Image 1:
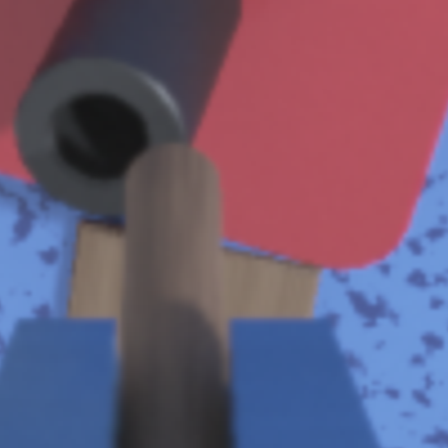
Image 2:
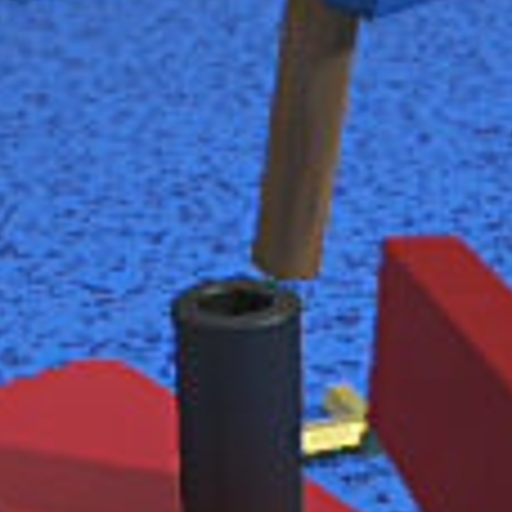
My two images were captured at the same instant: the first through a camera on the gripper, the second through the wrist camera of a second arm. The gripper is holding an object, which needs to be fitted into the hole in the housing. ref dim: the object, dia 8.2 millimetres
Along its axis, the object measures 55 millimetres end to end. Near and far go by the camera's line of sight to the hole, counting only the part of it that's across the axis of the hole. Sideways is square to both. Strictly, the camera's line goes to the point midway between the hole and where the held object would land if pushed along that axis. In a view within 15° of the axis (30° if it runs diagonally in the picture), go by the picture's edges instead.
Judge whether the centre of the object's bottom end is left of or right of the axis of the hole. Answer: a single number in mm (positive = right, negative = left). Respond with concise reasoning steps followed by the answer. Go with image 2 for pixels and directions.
Tip at (284, 267), hole at (235, 299)
Gap along the axis ≈ 6.3 mm
Pushed straight in, it lands at (285, 315)
Its miss has a component of 49.4 px right
Scale that way ≈ 8.29 px/mm
Offset = 49.4 / 8.29 = 6.0 mm
Answer: +6.0

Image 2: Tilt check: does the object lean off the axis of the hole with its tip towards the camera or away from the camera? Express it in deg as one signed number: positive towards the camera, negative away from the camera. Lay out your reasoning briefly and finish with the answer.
If it were straight, the object would be seen about 68° from end-on
It's seen about 61° from end-on
Its back end leans 68 - 61 = 7° towards the camera, so its tip points away from the camera
Answer: -7

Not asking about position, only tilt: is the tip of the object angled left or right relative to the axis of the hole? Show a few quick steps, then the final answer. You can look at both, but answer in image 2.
Tip at (284, 267)
30 mm back along its center line: (318, 30)
If it were straight, that would be at (279, 20)
The difference has a component of 37.8 px right
At about 9.28 px/mm, that's 37.8 / 9.28 = 4.1 mm
Its back end leans asin(4.1 / 30) = 8° that way, so its tip points left
Answer: Left

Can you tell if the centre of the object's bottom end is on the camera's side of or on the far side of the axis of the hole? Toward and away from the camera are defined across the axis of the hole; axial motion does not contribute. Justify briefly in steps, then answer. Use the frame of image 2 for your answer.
Image 2: tip at (284, 267), hole at (235, 299)
Image 1: tip at (173, 182), hole at (99, 140)
Let g be the gap along the axis, d the offset away from image 2's camera, and s the offset to the right in image 2
s ≈ 6.0 mm
In image 2 it looks 3.7 mm out along the axis: 0.92 g + 0.4 d - 0.01 s = 3.7
In image 1 it looks 7.3 mm across the axis (right is positive): -0.9 d + 0.43 s = 7.3
Solving: g = 6.4 mm, d = -5.2 mm
Answer: Camera's side
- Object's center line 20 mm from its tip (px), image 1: (173, 303)
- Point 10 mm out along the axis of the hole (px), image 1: (74, 193)
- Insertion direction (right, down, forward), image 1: [0.18, -0.56, 0.81]
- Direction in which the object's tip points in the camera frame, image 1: [0.00, -0.58, 0.82]
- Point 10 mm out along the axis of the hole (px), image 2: (233, 224)
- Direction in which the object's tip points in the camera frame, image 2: [-0.02, 0.85, 0.52]
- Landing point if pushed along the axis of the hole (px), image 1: (186, 148)

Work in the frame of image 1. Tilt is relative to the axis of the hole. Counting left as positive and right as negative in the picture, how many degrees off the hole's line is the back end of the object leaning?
-10°
